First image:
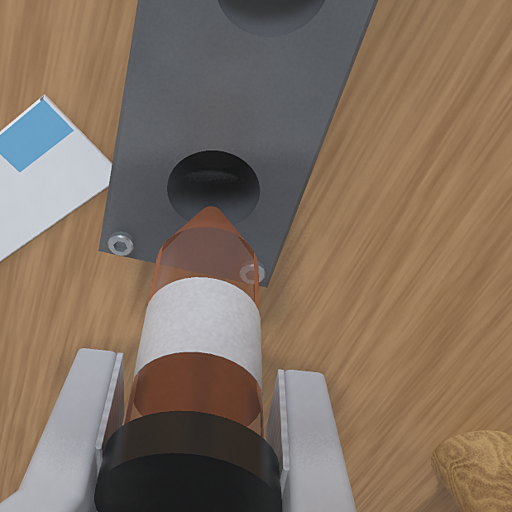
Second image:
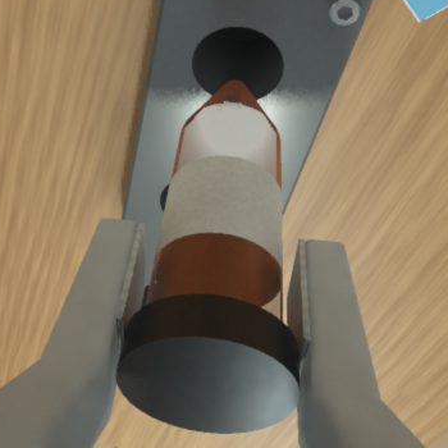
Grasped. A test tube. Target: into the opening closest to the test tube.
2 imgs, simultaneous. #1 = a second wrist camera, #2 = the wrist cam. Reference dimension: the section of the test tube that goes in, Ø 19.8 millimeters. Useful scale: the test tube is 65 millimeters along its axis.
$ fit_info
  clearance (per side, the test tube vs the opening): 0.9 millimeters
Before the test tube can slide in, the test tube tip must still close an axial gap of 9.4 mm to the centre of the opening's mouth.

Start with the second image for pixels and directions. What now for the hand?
It's lined up and straight, so slide it straight in.

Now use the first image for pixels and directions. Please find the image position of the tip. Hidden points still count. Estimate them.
[211, 215]

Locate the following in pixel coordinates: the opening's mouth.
[213, 191]

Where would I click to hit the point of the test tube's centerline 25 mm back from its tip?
[204, 293]

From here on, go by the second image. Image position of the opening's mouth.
[237, 66]

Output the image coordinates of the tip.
[235, 89]

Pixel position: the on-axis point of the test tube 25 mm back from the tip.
[227, 169]

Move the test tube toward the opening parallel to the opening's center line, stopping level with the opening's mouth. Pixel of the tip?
[237, 65]

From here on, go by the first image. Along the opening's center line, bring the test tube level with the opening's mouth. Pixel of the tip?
[213, 192]

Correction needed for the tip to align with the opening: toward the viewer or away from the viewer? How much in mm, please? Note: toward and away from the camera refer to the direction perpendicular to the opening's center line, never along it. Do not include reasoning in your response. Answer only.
0.3 mm toward

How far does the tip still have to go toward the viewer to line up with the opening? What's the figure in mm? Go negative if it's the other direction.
0.3
